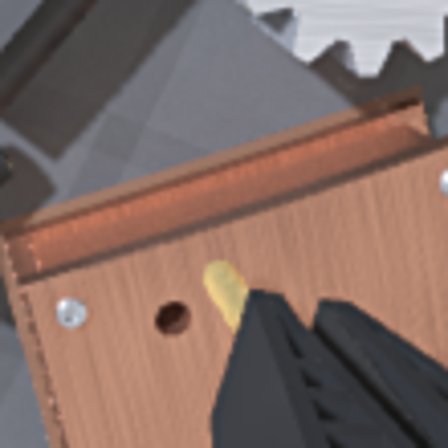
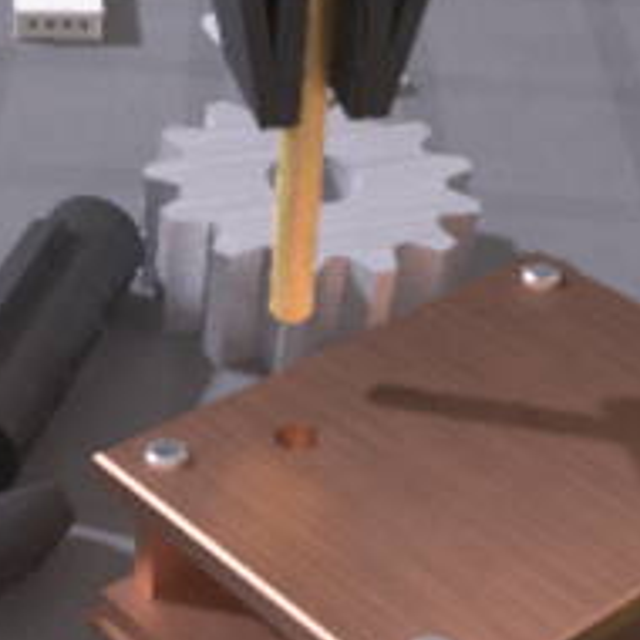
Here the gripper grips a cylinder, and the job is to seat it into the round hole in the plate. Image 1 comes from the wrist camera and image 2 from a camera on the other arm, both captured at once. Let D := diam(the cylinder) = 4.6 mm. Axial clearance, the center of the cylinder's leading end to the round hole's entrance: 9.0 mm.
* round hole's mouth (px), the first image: x=173, y=319
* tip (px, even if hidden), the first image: x=218, y=273
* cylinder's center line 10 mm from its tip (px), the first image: x=238, y=305
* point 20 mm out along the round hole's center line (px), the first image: x=210, y=379
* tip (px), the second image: x=290, y=314
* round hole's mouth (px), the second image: x=298, y=437
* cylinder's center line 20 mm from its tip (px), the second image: x=301, y=149
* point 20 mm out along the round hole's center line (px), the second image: x=306, y=274
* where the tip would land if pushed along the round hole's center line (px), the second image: x=287, y=382
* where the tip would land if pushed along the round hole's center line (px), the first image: x=200, y=251
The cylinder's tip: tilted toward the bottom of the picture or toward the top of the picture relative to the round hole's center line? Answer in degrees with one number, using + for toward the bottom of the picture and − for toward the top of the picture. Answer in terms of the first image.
-3
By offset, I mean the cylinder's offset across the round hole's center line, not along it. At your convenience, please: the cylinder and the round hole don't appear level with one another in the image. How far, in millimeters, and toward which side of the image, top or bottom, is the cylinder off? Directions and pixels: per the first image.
Toward the top, 10 mm
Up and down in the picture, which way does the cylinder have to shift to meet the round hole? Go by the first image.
Down
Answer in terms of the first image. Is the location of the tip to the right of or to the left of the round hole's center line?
right
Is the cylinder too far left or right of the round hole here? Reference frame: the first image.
right
